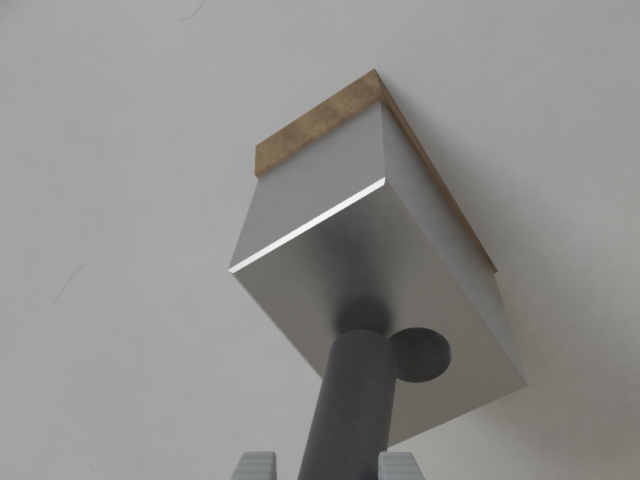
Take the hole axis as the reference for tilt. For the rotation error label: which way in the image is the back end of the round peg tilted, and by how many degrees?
Left, 7°
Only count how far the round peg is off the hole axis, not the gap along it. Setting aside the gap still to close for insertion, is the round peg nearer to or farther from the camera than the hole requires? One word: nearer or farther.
nearer
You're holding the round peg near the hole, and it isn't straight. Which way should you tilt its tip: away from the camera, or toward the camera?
away
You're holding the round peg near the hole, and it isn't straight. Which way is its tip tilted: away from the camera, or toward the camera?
toward
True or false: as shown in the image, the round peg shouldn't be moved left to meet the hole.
True
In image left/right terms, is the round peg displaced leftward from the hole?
Yes
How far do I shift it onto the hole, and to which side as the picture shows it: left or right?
8.5 mm to the right
